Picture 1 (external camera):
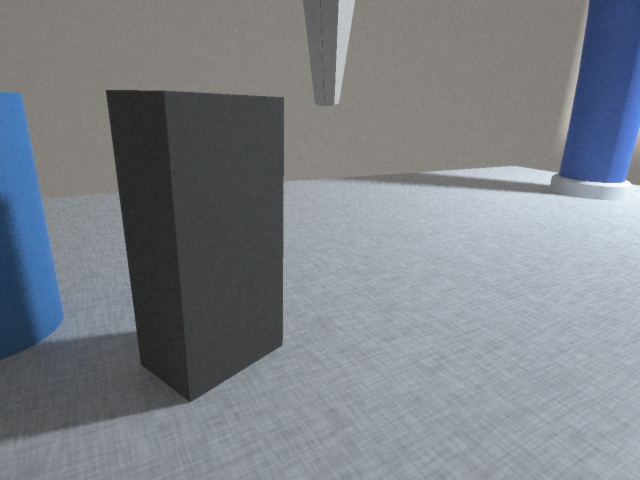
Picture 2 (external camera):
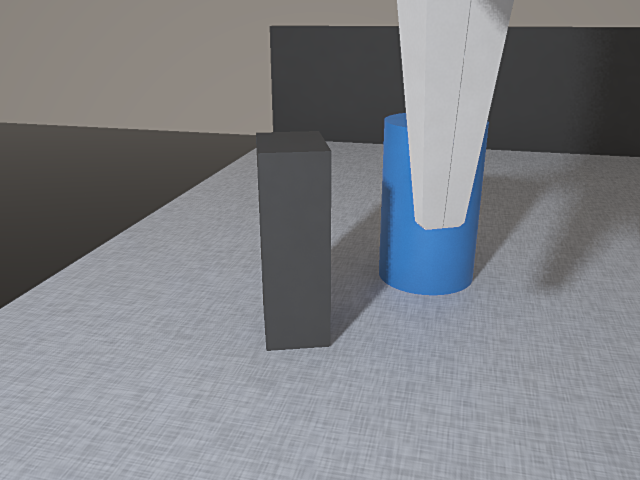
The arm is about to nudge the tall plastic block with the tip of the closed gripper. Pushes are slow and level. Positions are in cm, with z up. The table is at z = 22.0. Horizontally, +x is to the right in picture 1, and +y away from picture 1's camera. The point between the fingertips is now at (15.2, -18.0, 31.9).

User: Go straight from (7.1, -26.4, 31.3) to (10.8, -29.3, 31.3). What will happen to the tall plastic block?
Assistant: It starts to tip over.
